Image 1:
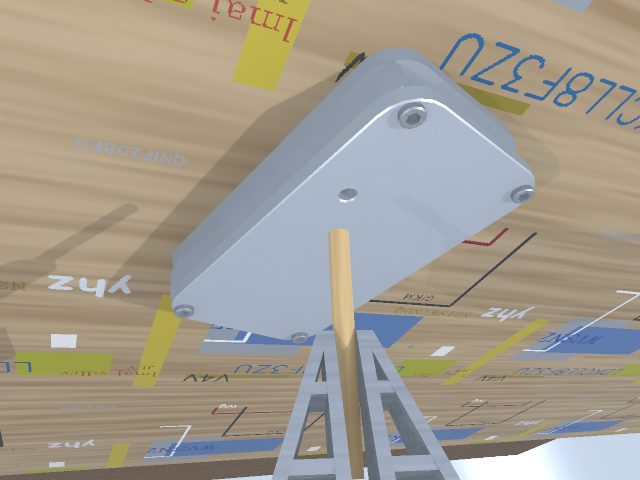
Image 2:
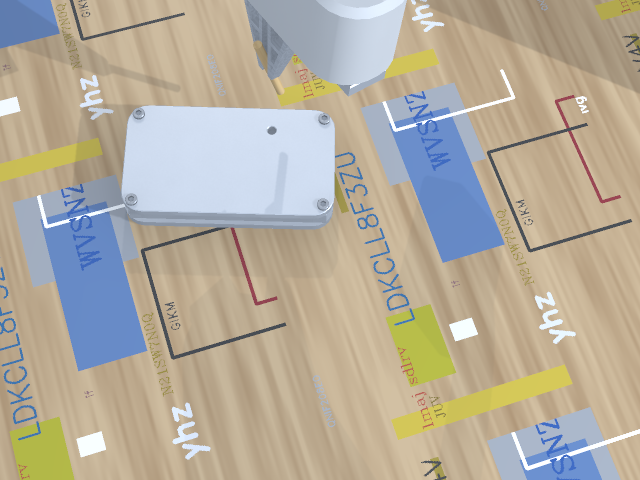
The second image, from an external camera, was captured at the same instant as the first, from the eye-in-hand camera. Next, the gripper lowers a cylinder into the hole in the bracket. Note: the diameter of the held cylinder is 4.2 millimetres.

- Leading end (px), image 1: (338, 233)
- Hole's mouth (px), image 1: (347, 195)
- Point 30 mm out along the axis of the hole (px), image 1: (374, 303)
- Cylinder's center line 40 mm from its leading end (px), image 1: (349, 443)
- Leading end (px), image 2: (280, 91)
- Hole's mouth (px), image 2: (271, 130)
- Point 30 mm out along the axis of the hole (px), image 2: (271, 100)
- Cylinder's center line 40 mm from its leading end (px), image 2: (260, 50)
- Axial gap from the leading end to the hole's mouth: 18.6 mm
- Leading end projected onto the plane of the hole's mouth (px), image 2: (280, 109)
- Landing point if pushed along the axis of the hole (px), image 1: (323, 167)
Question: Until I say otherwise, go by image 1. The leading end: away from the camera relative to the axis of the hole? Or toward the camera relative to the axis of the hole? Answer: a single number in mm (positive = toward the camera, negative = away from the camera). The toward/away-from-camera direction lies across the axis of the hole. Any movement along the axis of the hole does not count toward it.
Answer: 11.7
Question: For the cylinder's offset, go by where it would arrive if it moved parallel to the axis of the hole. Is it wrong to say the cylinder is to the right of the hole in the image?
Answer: Yes
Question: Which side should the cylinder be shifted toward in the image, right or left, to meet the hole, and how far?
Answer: Right, 3.9 mm
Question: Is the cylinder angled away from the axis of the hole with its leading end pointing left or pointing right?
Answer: Right
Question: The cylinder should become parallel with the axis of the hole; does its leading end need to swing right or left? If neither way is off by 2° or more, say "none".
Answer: Left
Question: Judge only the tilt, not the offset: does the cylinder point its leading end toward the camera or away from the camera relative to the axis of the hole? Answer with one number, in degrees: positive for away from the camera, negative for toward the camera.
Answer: -10
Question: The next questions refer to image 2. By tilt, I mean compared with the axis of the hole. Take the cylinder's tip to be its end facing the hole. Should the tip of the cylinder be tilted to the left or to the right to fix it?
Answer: The tip should be tilted to the left.
